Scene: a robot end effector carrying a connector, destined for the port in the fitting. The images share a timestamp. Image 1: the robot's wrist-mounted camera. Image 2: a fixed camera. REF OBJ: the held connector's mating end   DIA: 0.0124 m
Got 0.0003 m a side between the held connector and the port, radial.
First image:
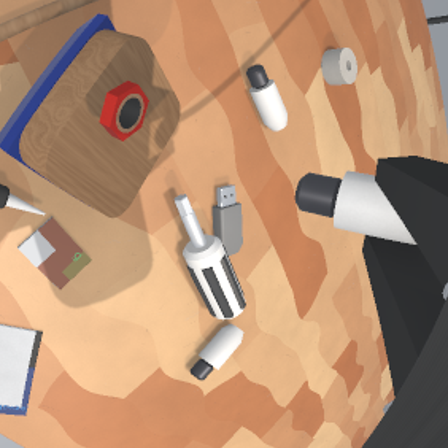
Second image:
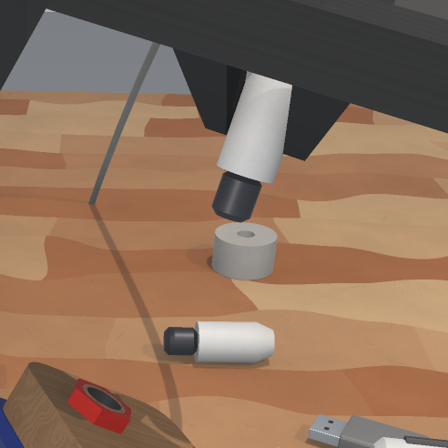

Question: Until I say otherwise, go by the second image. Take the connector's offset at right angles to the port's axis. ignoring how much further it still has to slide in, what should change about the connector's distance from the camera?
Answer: make it farther
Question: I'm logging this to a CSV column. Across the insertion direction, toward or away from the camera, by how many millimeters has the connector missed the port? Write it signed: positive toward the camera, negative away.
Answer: 2
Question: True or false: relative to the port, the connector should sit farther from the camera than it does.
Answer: True
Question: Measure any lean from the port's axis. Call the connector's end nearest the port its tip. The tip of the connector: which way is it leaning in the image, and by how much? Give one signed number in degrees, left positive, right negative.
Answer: -12.7°
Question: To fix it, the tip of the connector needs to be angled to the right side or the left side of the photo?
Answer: It needs to be angled to the left side.
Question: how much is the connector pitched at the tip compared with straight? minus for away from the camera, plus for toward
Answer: -4.3°
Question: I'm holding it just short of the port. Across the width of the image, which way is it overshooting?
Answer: To the right.
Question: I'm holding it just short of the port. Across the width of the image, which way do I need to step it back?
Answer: To the left.
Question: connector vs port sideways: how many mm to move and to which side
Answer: 3 mm, left
